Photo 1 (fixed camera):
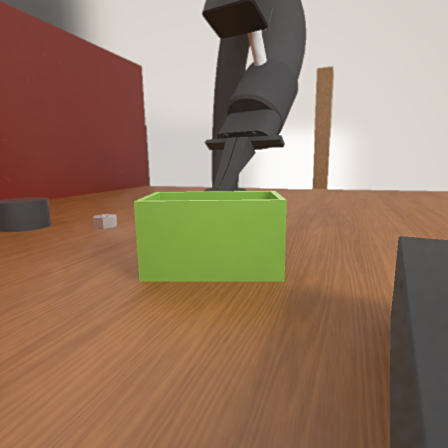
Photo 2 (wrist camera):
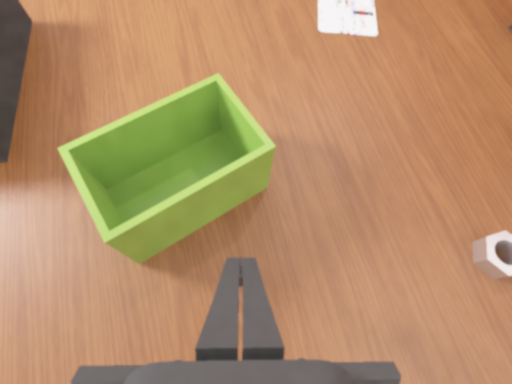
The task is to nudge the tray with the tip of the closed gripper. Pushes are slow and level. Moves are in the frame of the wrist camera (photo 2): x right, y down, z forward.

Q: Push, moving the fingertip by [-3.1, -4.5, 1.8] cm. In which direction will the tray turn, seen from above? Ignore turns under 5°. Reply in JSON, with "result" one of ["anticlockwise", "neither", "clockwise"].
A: {"result": "neither"}

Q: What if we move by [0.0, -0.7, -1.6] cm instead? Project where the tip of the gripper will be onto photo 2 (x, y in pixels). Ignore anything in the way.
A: [239, 253]

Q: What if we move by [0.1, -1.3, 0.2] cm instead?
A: [243, 234]

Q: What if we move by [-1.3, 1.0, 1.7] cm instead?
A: [219, 271]

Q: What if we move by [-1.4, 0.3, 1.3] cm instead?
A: [216, 260]
